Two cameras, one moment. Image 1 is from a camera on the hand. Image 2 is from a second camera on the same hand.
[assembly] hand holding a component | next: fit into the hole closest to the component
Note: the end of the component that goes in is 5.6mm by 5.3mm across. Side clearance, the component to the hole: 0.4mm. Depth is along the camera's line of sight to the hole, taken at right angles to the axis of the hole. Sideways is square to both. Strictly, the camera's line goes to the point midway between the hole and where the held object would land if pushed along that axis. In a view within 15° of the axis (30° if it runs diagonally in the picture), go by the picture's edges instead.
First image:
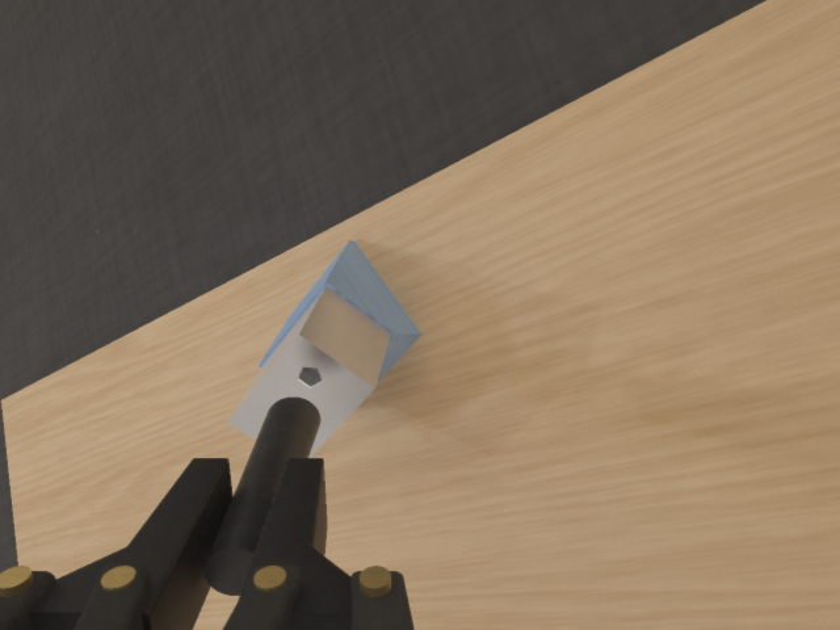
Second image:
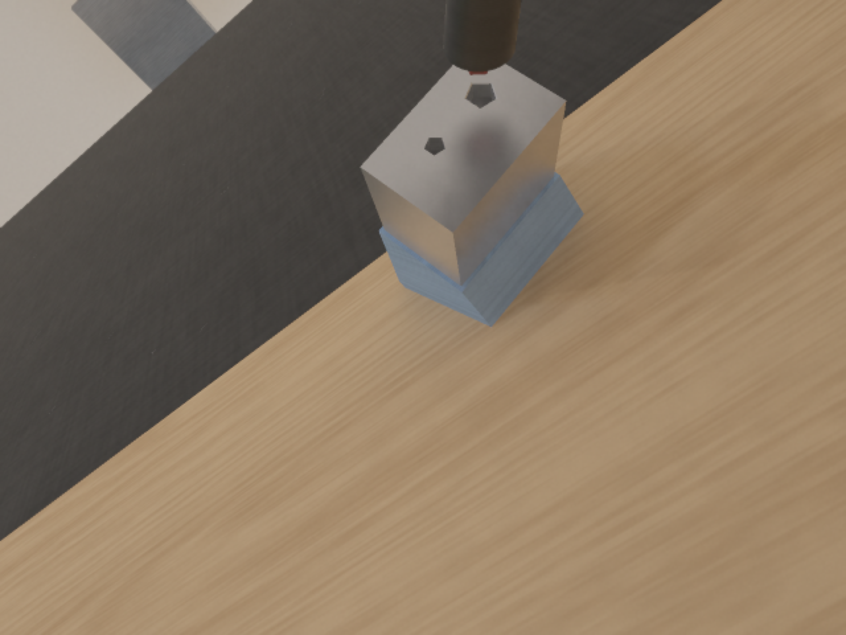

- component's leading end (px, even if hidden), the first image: [296, 410]
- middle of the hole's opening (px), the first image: [309, 376]
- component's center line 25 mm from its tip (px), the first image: [276, 463]
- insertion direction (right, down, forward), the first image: [0.10, -0.44, 0.89]
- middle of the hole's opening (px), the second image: [481, 93]
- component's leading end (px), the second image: [477, 66]
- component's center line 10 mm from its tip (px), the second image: [481, 24]
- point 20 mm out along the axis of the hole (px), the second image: [478, 27]
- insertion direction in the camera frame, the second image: [0.11, 0.30, 0.95]
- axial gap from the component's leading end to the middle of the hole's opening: 13 mm
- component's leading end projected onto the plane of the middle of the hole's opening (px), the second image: [479, 104]
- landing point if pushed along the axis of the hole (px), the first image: [309, 385]

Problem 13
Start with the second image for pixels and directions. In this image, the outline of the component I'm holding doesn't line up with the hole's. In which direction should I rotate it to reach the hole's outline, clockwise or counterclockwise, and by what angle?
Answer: Counterclockwise, 28°.

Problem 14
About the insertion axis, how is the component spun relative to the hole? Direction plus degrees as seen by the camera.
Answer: CW 28°

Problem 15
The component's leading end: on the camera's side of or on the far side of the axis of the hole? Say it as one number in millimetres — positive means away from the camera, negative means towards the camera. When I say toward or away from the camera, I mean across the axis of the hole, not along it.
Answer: -3

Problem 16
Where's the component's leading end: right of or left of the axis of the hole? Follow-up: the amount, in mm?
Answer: 1 mm left

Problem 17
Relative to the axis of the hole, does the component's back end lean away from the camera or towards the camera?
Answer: away

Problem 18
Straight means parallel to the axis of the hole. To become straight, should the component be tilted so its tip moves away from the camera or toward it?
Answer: It should be tilted so its tip moves away from the camera.
